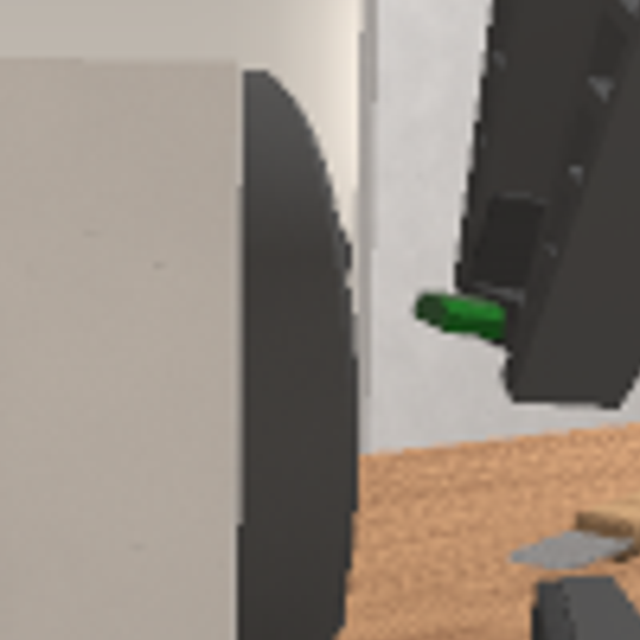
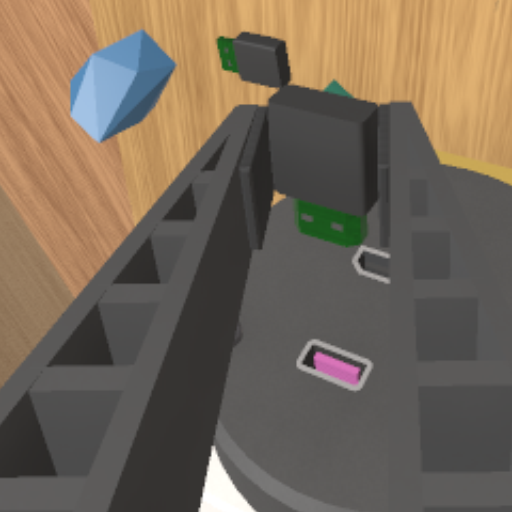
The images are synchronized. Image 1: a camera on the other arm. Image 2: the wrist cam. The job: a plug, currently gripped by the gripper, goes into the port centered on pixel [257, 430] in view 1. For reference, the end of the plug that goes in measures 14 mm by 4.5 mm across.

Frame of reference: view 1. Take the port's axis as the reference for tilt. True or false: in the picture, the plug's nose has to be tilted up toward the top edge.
False

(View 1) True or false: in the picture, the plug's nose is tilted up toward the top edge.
True

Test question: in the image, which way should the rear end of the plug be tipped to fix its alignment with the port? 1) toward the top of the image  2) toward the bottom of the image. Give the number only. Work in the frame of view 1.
1

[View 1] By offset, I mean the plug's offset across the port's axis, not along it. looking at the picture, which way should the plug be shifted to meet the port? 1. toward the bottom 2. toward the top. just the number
1
